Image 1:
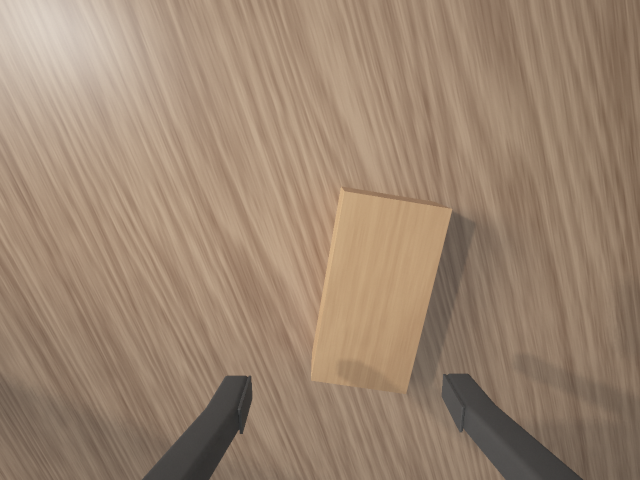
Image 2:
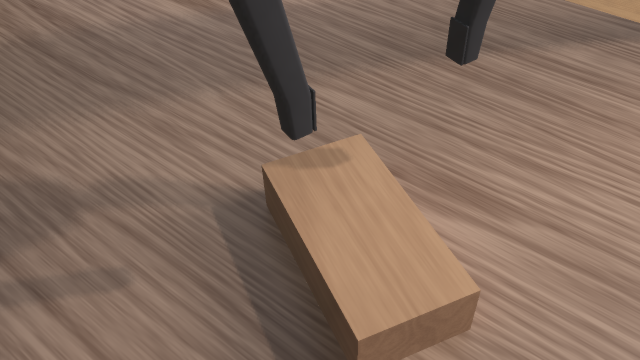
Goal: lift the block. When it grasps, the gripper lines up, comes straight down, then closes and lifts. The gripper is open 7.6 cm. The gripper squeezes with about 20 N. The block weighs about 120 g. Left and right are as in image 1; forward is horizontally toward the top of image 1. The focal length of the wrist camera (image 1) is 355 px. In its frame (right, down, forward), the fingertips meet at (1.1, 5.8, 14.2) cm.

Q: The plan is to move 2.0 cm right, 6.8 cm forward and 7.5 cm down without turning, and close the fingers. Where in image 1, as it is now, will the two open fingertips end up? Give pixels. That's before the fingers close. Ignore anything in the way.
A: (307, 196) and (442, 195)

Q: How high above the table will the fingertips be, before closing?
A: 1.3 cm

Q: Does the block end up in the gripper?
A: No

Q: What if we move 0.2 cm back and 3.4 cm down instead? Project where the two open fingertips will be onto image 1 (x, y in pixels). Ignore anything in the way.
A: (265, 347) and (419, 345)

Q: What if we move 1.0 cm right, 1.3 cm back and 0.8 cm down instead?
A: (279, 402) and (456, 400)
